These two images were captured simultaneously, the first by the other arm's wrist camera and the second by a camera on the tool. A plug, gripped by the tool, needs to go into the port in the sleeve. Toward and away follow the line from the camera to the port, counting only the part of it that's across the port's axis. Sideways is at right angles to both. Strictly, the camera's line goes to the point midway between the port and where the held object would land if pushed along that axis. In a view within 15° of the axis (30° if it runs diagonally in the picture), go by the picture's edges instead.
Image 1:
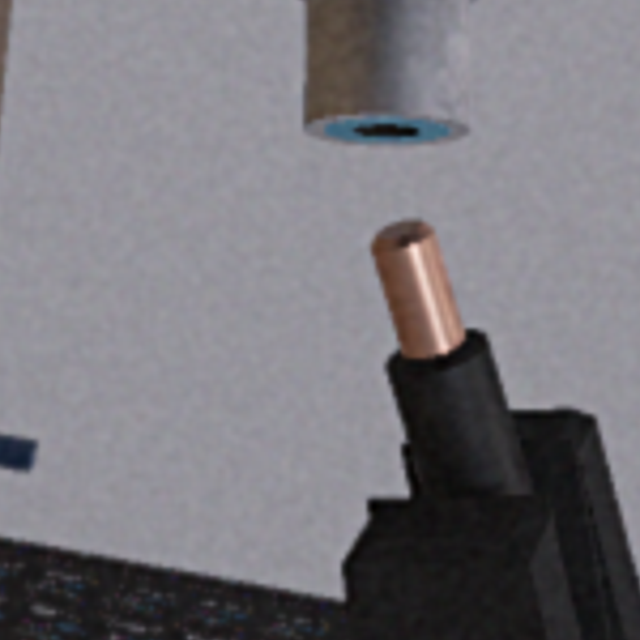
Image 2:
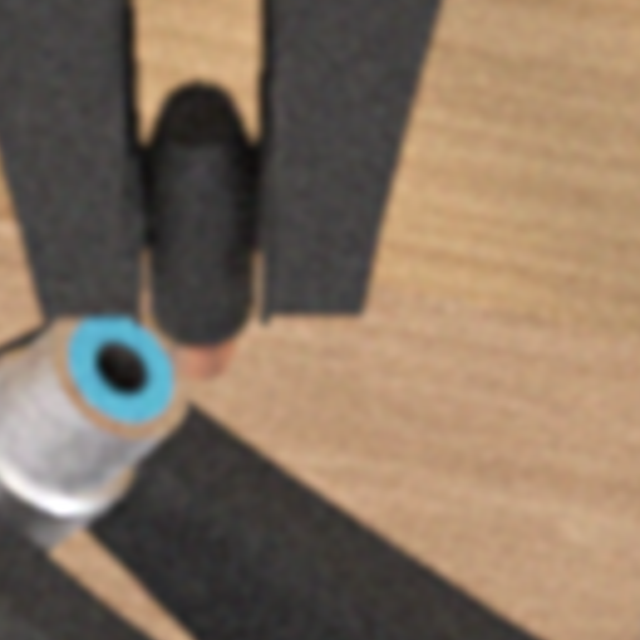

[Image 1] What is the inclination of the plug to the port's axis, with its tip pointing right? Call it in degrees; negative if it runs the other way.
-16.5
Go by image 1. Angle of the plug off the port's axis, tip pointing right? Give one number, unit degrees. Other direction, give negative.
-16.5
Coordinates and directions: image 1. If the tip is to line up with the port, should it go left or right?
left
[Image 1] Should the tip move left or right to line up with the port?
left
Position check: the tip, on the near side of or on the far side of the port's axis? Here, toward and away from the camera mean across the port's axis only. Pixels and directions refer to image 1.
near side
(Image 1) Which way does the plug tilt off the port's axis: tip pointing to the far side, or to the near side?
near side
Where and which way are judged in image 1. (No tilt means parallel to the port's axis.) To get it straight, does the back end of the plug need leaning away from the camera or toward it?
Toward the camera
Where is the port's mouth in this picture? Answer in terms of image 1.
[386, 130]
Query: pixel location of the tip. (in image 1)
[399, 228]
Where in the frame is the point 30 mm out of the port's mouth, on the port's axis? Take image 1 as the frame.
[383, 499]
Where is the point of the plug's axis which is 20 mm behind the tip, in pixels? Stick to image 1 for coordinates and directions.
[466, 451]
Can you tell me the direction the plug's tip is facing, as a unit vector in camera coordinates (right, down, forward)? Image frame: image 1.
[-0.28, -0.95, -0.16]
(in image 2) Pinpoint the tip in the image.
[201, 355]
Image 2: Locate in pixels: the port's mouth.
[121, 368]
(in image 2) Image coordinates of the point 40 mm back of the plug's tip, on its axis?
[199, 127]
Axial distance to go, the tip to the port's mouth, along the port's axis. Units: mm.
8.8 mm
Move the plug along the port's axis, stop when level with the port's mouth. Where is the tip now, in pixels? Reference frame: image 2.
[152, 399]
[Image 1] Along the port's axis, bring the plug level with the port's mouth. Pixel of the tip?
[399, 121]
